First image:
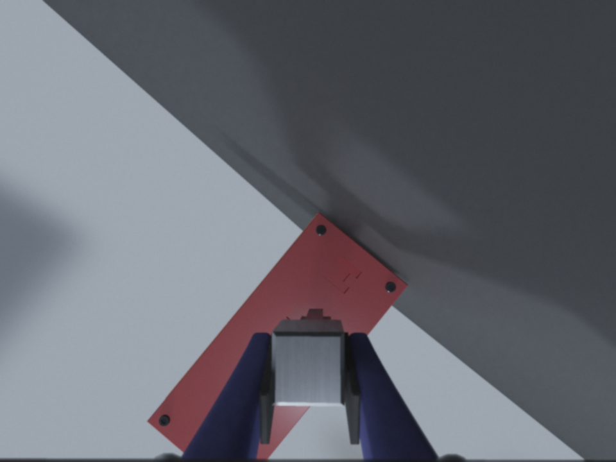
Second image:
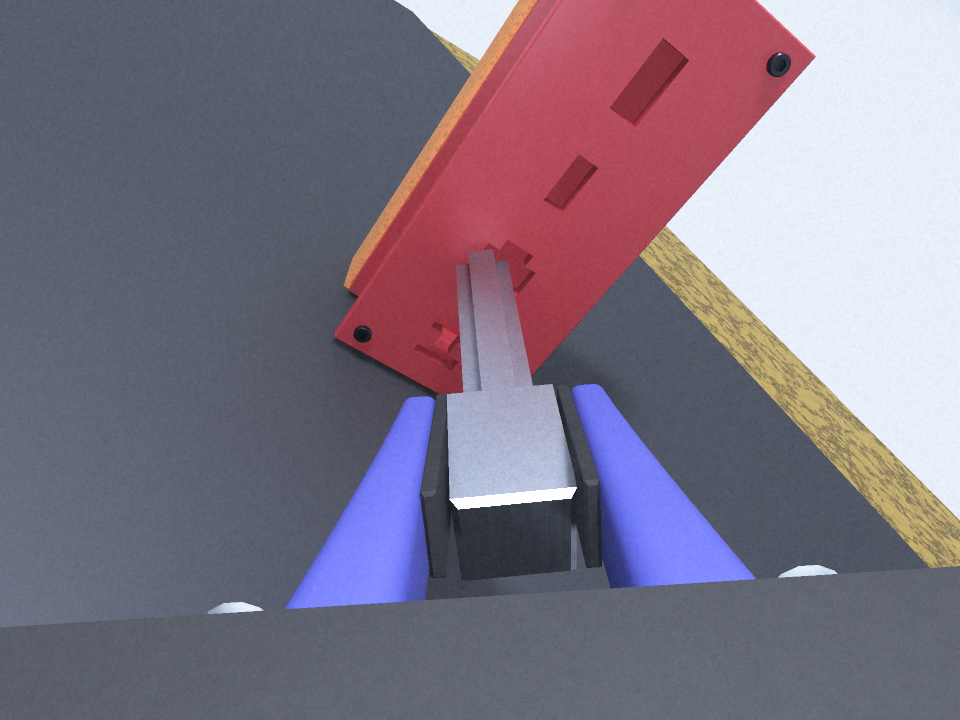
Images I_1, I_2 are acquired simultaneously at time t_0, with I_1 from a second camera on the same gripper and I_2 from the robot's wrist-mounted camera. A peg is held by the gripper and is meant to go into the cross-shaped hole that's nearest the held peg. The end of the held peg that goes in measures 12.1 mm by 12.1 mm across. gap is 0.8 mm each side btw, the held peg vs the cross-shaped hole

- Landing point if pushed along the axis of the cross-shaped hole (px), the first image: (316, 322)
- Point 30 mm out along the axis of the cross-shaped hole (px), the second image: (510, 335)
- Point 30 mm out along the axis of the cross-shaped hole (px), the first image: (303, 334)
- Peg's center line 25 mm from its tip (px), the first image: (314, 332)
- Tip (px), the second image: (482, 273)
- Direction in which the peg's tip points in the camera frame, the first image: [0.04, 0.08, 1.00]

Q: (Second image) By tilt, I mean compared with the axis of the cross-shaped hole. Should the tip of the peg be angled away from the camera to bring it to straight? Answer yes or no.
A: yes

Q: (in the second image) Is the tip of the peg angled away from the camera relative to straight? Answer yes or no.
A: no
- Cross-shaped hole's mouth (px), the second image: (503, 270)
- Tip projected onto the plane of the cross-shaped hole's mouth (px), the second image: (482, 269)

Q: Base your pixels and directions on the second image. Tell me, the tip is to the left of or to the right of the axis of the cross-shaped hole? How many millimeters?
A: 5.0 mm left
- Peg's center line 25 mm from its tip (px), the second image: (489, 329)

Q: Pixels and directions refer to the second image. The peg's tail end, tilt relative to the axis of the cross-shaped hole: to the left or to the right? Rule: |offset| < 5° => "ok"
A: ok
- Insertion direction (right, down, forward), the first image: [0.00, 0.05, 1.00]

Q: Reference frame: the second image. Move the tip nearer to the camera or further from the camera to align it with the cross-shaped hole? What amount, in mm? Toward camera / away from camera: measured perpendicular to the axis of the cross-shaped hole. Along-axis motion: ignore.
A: 0.5 mm further

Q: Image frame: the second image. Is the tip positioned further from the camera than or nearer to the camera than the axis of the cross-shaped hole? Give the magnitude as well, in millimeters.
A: 0.5 mm nearer
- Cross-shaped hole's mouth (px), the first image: (304, 321)
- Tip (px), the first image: (316, 323)

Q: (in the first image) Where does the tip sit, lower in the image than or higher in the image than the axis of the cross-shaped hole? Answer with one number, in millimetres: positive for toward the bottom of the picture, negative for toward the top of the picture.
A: +0.6

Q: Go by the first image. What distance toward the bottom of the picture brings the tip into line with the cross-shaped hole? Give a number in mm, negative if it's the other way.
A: -0.6

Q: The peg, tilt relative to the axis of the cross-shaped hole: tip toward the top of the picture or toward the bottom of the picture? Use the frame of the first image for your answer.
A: Down

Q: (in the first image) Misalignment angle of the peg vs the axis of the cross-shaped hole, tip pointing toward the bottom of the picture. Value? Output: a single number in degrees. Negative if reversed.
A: +2

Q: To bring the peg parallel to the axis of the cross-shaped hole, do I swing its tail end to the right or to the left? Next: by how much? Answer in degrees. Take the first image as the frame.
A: 2° right

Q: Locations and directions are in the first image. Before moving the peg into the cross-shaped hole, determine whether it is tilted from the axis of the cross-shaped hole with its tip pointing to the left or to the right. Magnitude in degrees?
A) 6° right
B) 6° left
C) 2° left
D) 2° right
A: D
